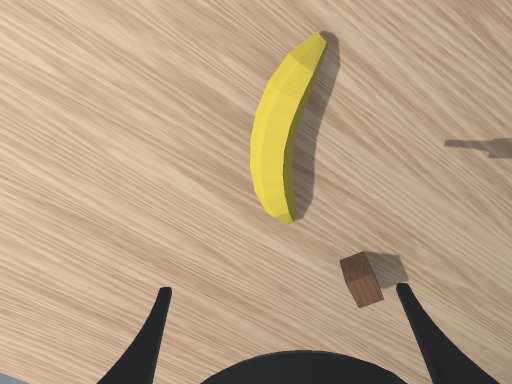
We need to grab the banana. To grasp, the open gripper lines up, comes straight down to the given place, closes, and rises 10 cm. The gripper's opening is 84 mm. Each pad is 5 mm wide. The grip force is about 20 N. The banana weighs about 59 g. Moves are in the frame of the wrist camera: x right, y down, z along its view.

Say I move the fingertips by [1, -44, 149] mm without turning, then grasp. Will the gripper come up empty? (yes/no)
no

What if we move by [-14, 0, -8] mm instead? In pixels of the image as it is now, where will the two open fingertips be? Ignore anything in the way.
[127, 295] and [364, 291]

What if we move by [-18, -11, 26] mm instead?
[142, 251] and [334, 248]

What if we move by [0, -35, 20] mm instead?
[180, 197] and [380, 193]

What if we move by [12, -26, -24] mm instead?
[193, 226] and [457, 222]

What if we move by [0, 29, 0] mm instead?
[171, 366] and [396, 362]

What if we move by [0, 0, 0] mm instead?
[173, 290] and [397, 286]

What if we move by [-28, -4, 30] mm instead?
[122, 265] and [310, 262]

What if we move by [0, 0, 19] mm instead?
[180, 279] and [381, 276]
